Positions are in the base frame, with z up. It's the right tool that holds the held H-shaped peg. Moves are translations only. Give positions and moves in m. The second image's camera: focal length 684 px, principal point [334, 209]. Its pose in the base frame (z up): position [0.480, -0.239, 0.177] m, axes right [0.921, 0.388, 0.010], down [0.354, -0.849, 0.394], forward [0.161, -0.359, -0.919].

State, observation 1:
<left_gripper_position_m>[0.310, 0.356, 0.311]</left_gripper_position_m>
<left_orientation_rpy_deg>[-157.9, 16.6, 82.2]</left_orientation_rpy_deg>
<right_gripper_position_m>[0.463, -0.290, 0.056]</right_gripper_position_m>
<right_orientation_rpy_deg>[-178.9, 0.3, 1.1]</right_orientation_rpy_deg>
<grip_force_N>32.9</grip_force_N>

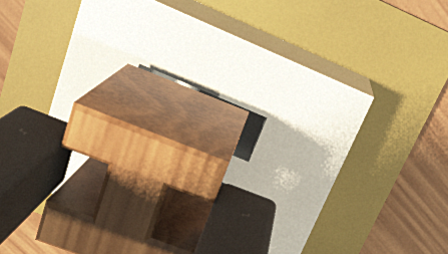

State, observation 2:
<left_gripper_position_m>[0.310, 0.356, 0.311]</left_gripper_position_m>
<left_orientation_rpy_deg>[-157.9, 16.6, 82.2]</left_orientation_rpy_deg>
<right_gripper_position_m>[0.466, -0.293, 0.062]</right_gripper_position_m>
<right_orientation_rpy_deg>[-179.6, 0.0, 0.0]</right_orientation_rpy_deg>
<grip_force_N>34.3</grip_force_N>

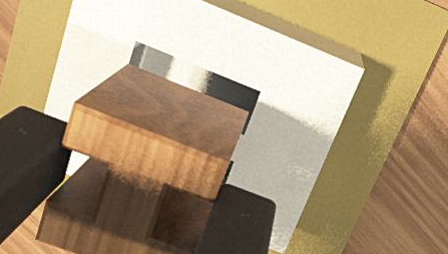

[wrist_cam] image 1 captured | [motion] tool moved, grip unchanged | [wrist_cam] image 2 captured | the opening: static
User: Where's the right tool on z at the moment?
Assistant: 0.062
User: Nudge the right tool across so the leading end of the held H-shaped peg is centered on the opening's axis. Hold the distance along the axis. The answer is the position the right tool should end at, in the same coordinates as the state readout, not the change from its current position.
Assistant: [0.465, -0.293, 0.062]
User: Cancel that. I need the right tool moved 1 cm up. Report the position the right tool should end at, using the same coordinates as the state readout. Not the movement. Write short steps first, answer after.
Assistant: Now at [0.466, -0.293, 0.062]
Move by [0.000, 0.000, 0.010]
x: 0.466 + 0.000 = 0.466
y: -0.293 + 0.000 = -0.293
z: 0.062 + 0.010 = 0.072
Answer: [0.466, -0.293, 0.072]
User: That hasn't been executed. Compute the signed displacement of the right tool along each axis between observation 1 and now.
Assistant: [0.003, -0.003, 0.006]
